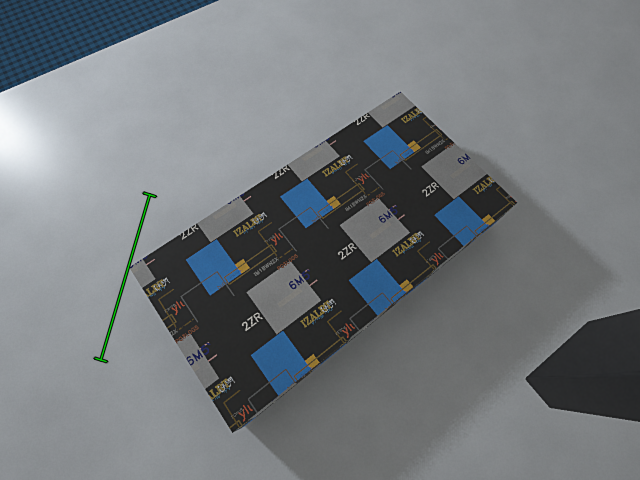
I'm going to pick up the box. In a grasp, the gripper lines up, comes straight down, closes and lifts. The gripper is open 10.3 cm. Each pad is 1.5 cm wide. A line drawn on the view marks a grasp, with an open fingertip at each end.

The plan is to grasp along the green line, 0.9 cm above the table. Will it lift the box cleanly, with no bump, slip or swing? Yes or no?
No
